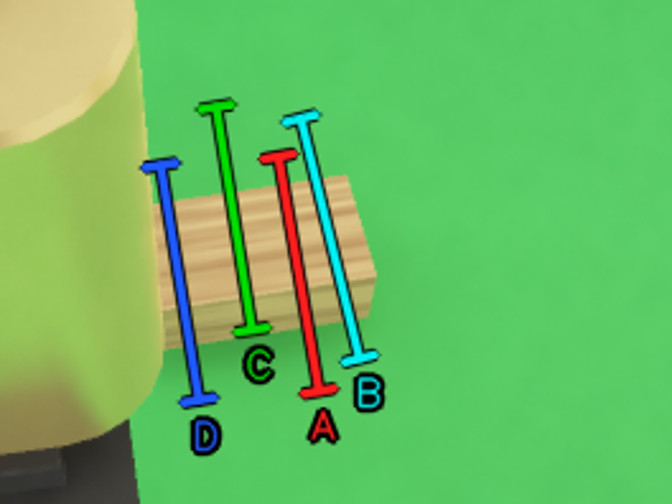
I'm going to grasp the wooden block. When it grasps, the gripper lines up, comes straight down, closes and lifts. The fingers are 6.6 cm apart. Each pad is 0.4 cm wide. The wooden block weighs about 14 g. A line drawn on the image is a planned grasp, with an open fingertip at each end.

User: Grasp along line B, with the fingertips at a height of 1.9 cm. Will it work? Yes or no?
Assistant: No
